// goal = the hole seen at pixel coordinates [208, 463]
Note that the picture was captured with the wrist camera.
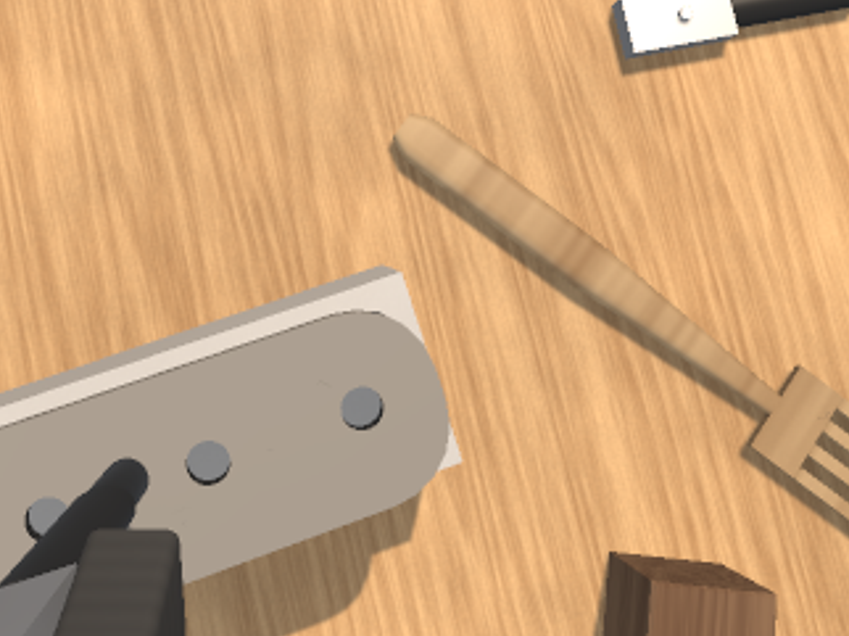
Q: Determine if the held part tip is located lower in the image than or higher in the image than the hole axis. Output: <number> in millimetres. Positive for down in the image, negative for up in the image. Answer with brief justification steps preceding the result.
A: Tip at (127, 479), hole at (208, 463)
Gap along the axis ≈ 14.5 mm
Pushed straight in, it lands at (137, 452)
Its miss has a component of 12.2 px up in the image
Scale that way ≈ 7.05 px/mm
Offset = 12.2 / 7.05 = 1.7 mm
Answer: -1.7
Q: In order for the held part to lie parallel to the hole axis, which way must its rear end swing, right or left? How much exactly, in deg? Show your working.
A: Tip at (127, 479)
30 mm back along its center line: (60, 565)
If it were straight, that would be at (96, 559)
The difference has a component of 36.6 px left
At about 10.3 px/mm, that's 36.6 / 10.3 = 3.6 mm
Its rear end leans asin(3.6 / 30) = 7° that way, so its tip points right
Answer: right, 7°
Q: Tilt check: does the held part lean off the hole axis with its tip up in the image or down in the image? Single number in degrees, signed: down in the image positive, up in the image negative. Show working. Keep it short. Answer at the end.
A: Tip at (127, 479)
30 mm back along its center line: (60, 565)
If it were straight, that would be at (96, 559)
The difference has a component of 5.1 px down in the image
At about 10.26 px/mm, that's 5.1 / 10.26 = 0.5 mm
Its rear end leans asin(0.5 / 30) = 1° that way, so its tip points up in the image
Answer: -1
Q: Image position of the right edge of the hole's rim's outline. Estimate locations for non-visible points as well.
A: (230, 462)
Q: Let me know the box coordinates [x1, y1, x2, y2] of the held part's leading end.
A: [105, 457, 149, 502]
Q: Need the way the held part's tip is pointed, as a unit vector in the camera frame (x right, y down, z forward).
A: [0.00, 0.04, 1.00]
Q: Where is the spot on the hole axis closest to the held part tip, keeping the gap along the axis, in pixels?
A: (205, 490)
